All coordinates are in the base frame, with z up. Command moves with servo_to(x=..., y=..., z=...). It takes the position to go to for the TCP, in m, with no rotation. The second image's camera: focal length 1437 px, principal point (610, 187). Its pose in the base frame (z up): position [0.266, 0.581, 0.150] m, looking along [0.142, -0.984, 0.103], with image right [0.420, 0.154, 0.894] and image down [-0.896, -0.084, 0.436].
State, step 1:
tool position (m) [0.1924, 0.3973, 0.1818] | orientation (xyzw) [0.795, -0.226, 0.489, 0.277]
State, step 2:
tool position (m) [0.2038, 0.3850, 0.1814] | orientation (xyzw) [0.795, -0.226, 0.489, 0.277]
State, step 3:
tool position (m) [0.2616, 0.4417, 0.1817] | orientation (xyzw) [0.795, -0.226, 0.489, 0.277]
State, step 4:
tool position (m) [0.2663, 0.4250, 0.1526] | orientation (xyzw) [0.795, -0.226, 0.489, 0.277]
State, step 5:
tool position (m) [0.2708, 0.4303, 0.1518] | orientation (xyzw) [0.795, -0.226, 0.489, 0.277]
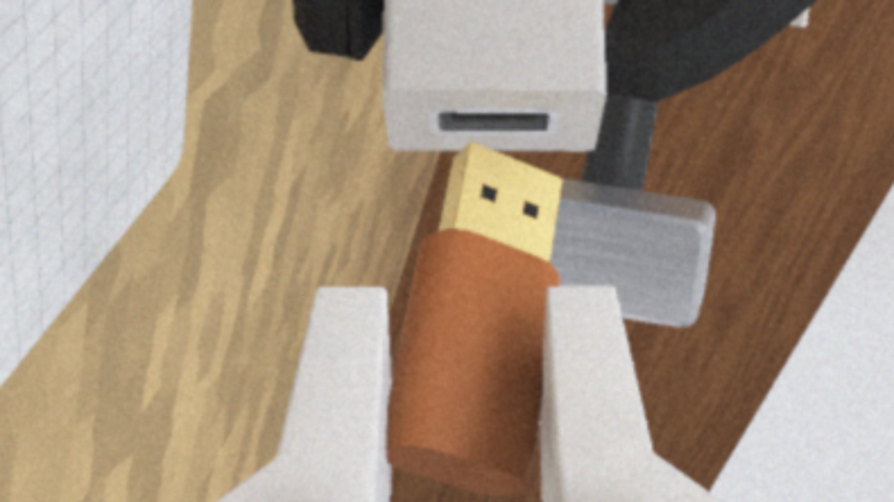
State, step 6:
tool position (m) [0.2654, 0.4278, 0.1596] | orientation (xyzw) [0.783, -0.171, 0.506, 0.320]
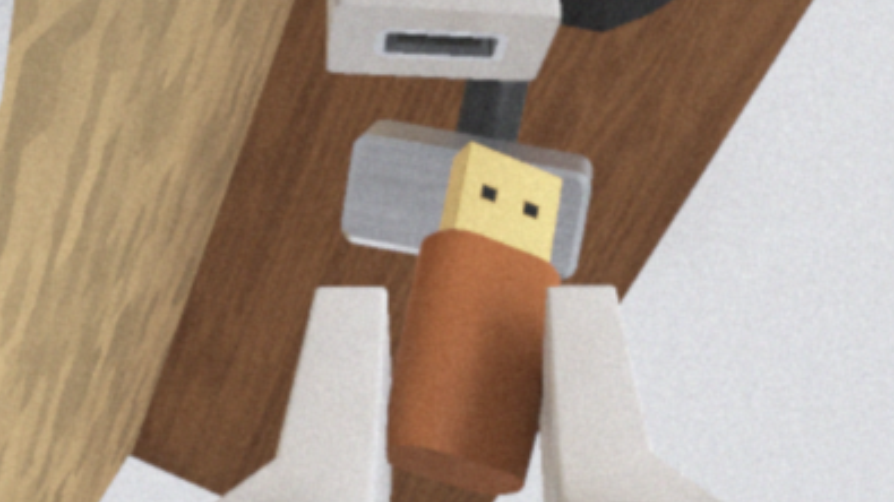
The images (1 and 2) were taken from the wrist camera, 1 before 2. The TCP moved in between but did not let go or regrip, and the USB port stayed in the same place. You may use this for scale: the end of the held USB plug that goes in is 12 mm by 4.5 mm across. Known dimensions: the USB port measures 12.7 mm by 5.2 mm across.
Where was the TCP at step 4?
[0.2663, 0.4250, 0.1526]
